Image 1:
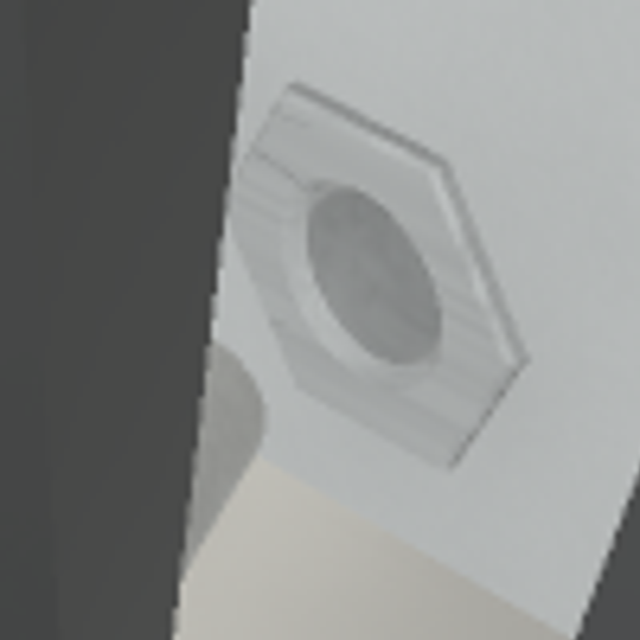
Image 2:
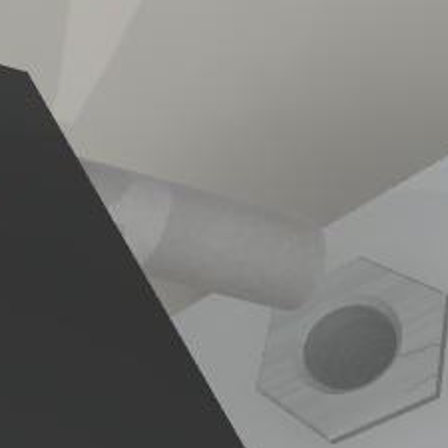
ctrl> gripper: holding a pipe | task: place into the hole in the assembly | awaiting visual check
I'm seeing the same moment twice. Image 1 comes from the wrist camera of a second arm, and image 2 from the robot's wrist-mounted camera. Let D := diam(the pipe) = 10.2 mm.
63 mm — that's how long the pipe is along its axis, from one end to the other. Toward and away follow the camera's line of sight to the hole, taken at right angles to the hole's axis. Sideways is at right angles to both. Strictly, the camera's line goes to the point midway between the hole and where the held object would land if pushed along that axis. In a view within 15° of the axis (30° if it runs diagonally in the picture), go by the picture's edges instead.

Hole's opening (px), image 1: (360, 285)
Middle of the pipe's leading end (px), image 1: (175, 401)
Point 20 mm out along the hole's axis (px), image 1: (86, 447)
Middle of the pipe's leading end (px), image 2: (293, 263)
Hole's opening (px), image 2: (343, 342)
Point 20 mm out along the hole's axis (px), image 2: (238, 250)
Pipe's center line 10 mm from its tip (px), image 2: (207, 241)
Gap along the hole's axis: 0.0119 m
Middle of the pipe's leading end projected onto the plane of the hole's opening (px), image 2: (352, 317)
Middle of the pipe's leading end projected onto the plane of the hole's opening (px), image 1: (335, 306)

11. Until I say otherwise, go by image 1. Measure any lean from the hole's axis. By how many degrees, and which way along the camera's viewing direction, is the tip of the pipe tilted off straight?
19° away from the camera

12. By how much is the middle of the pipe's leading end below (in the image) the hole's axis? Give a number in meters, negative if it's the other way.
0.0003

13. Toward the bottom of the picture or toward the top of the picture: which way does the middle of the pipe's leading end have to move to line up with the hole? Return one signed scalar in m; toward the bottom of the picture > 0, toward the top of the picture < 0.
-0.0003

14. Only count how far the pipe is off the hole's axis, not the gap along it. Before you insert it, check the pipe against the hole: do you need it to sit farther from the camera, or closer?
Closer

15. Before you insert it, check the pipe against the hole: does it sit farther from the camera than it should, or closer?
Farther
